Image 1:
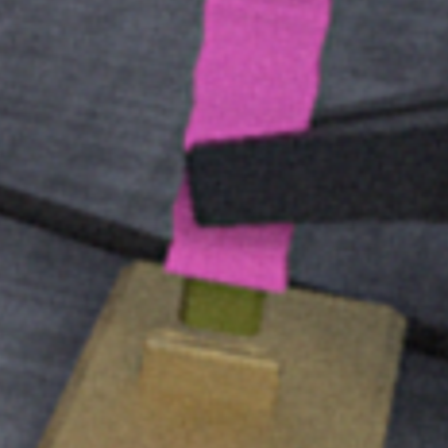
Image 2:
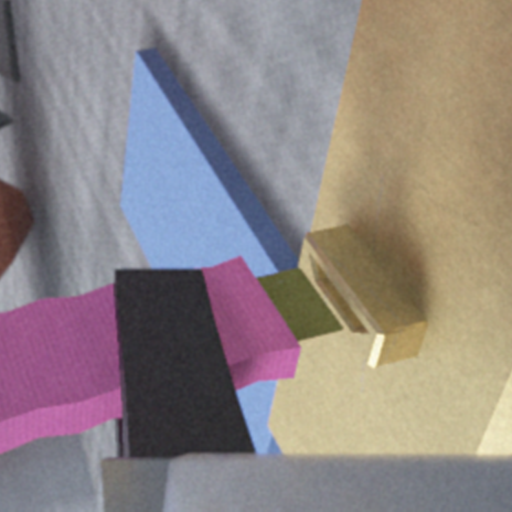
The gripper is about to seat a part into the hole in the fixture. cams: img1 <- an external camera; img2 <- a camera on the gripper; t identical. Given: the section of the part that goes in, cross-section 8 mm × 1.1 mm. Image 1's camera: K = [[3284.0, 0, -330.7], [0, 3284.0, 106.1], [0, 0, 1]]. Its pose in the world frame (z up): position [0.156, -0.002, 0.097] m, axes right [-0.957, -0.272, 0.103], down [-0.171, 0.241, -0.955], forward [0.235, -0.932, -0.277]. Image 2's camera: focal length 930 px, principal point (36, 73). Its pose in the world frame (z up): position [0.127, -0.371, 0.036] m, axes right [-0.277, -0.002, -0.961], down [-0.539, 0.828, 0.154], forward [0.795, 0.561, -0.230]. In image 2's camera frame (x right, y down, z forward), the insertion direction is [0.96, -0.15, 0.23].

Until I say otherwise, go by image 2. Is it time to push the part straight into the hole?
Yes. It's lined up and straight, so slide it straight in.
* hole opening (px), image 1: (215, 344)
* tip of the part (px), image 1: (217, 330)
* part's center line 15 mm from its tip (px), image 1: (240, 182)
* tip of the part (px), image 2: (321, 301)
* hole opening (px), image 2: (335, 298)
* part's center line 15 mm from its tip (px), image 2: (170, 336)
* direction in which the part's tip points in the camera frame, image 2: [0.96, -0.15, 0.23]
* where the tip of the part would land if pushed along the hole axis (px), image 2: (335, 298)
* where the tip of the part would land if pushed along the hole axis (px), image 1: (215, 344)
